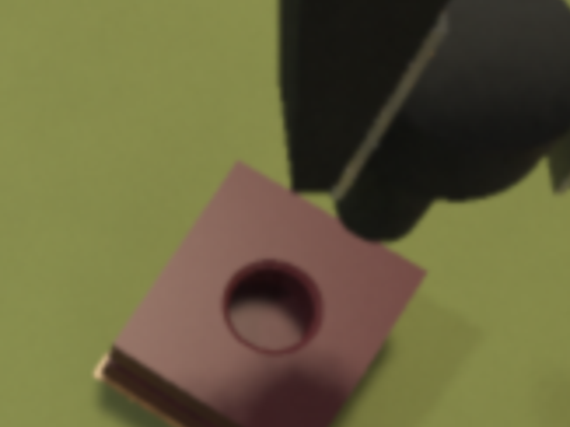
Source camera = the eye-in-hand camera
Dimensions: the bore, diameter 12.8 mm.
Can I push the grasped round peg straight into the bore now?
Not yet. Swing the grasped round peg's tail end 5 deg toward the bottom of the picture, pivoting on its leading end. Shift the grasped round peg 3.4 mm to the left. Then push it straight in.
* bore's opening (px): (272, 306)
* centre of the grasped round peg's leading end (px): (377, 205)
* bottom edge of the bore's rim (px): (276, 347)
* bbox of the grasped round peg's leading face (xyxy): [333, 166, 420, 243]
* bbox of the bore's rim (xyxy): [229, 266, 316, 347]
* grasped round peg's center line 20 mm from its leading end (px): (429, 129)
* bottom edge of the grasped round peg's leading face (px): (382, 243)
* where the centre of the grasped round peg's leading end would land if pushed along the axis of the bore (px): (295, 305)
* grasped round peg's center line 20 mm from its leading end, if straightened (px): (427, 142)
